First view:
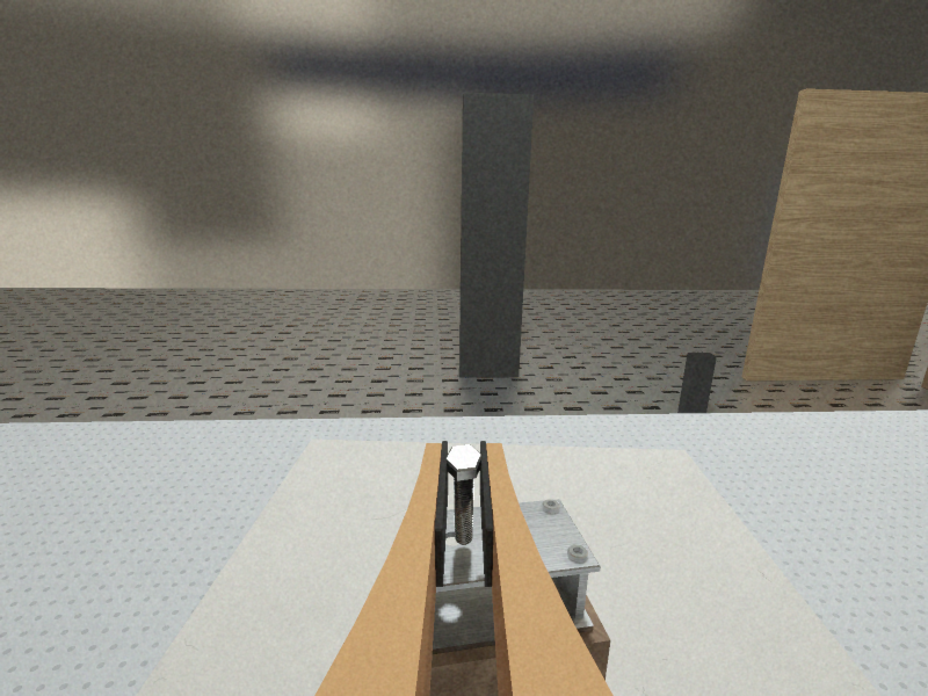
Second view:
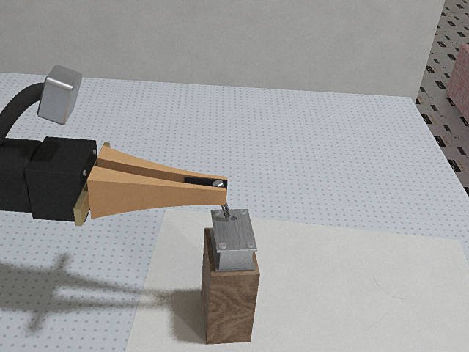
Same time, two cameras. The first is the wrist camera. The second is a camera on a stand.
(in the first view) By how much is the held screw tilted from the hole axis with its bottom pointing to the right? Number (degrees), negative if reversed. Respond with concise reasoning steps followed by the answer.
Bottom at [463, 537]
30 mm back along its center line: [463, 477]
If it were straight, that would be at [465, 455]
The difference has a component of 1.6 px to the left
At about 3.36 px/mm, that's 1.6 / 3.36 = 0.5 mm
Its top leans asin(0.5 / 30) = 1° that way, so its bottom points to the right
So: +1

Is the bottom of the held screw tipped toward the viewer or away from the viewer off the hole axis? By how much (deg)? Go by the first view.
away, 18°

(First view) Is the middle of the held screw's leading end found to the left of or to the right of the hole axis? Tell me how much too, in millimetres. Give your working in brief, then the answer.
Bottom at [463, 537], hole at [452, 538]
Gap along the axis ≈ 4.5 mm
Pushed straight in, it lands at [463, 549]
Its miss has a component of 10.9 px to the right
Scale that way ≈ 3.01 px/mm
Offset = 10.9 / 3.01 = 3.6 mm
So: right, 3.6 mm

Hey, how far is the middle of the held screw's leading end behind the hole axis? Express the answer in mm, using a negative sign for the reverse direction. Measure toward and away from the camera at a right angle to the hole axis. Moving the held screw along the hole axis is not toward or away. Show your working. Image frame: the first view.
The first view: bottom at [463, 537], hole at [452, 538]
The second view: bottom at [227, 216], hole at [233, 218]
Let g be the gap along the axis, d the offset away from the first view's camera, and s the offset to the right in the first view
s ≈ 3.6 mm
In the first view it looks 0.3 mm out along the axis: 0.78 g + 0.63 d - 0.01 s = 0.3
In the second view it looks -5.0 mm across the axis (right is positive): 1.0 d + 0.01 s = -5.0
Solving: g = 4.5 mm, d = -5.0 mm
So: -5.0
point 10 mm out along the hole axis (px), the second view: [233, 209]
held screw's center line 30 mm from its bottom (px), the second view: [219, 190]
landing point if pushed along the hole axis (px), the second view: [227, 220]

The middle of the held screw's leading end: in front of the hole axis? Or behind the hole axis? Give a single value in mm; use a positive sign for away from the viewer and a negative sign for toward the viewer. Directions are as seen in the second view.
-3.7

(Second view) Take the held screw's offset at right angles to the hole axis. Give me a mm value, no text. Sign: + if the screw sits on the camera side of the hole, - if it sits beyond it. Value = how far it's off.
3.7
